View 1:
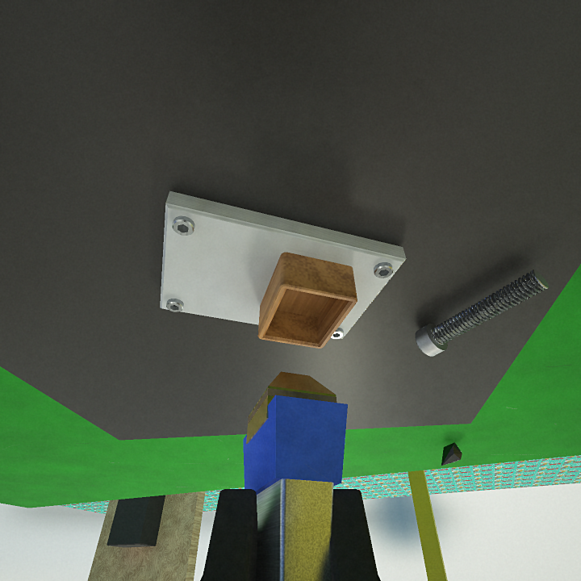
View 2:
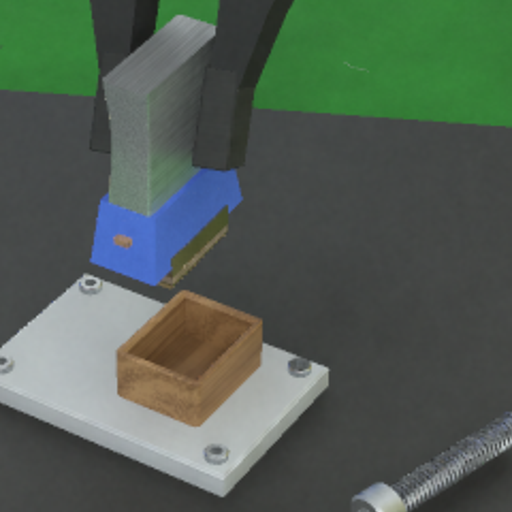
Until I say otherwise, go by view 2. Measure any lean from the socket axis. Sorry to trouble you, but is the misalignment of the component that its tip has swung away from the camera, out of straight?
Yes
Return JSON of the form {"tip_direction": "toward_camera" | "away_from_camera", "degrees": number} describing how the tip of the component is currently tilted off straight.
{"tip_direction": "away_from_camera", "degrees": 2}
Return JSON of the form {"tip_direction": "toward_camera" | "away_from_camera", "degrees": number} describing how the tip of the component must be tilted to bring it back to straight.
{"tip_direction": "toward_camera", "degrees": 2}
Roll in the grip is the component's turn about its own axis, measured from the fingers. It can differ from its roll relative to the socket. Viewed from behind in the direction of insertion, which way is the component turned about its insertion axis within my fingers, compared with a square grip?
Clockwise
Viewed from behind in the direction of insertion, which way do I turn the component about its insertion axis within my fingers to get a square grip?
Anticlockwise
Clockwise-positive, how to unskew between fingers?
-17°
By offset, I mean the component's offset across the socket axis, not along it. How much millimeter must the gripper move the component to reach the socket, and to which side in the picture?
5.2 mm to the right
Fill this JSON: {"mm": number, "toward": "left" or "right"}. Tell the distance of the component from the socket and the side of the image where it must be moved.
{"mm": 5.2, "toward": "right"}
